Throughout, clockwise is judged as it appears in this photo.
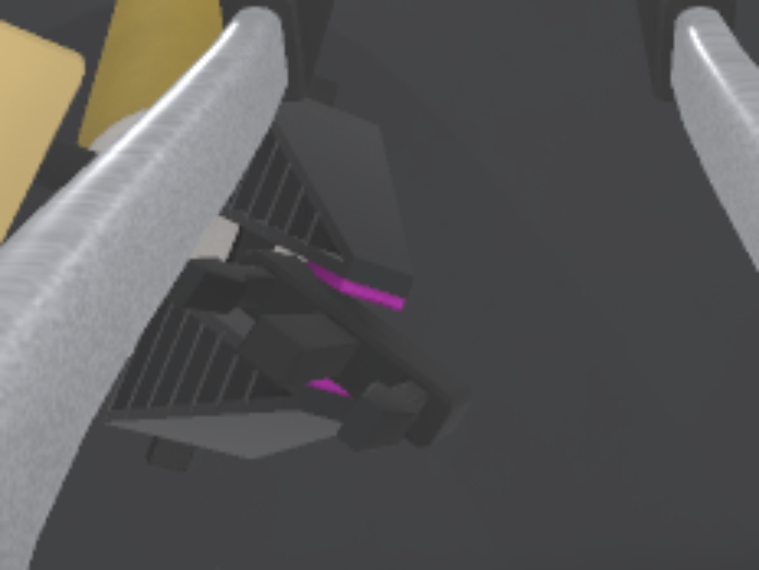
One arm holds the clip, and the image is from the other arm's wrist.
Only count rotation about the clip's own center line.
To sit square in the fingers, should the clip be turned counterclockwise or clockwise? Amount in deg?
Counterclockwise, 14°
